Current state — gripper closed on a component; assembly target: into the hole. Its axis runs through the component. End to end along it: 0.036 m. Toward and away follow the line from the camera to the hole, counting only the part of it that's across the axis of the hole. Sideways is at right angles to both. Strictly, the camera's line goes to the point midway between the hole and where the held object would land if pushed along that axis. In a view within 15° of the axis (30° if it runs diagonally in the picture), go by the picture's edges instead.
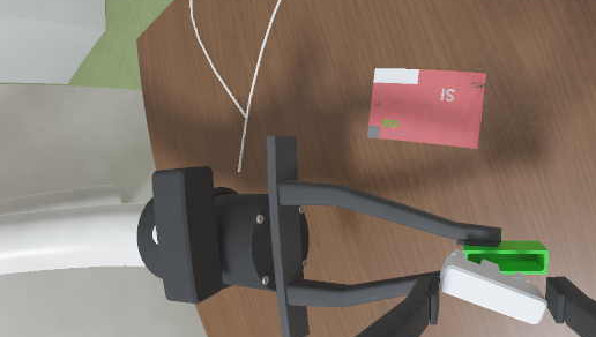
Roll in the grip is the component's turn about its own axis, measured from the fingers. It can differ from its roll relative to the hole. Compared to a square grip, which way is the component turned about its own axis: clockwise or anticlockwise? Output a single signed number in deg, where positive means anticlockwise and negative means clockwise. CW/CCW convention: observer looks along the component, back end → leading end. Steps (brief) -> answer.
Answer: Across its leading end, its midline runs from [453, 256] to [520, 281]
Square in the fingers, that would run from [450, 268] to [522, 268]
So it's rolled about 21° clockwise
Answer: -21
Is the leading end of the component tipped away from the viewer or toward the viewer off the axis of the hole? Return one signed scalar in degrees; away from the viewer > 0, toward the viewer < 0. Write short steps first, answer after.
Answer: If it were straight, the component would be seen about 16° from end-on
It's seen about 16° from end-on
Its back end leans 16 - 16 = 0°
Answer: 0
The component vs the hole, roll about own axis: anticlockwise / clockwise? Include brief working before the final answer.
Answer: Across its leading end, its midline runs from [453, 256] to [520, 281]
Matched to the hole, that would run from [450, 268] to [522, 268]
So it's rolled about 21° clockwise
Answer: clockwise
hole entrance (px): [506, 262]
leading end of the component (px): [487, 269]
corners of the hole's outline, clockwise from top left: [466, 253], [545, 253], [544, 271], [466, 271]
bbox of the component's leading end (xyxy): [450, 248, 523, 288]
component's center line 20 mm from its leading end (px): [490, 282]
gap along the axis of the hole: 9.6 mm
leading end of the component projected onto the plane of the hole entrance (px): [485, 263]
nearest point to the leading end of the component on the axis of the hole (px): [508, 268]
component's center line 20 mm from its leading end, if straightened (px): [490, 282]
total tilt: 0°
